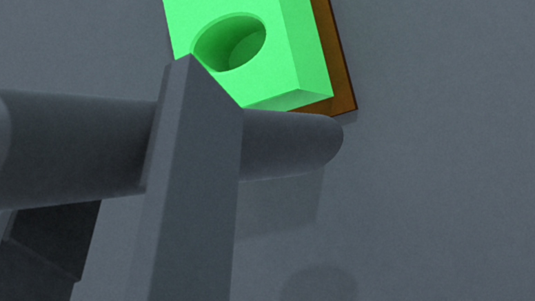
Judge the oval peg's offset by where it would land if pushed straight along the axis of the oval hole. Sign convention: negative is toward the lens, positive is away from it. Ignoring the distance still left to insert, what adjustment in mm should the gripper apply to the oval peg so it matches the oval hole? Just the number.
34.1

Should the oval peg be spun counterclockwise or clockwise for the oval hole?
Clockwise

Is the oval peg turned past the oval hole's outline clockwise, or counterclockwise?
counterclockwise

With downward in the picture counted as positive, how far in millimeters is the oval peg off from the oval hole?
+27.8 mm
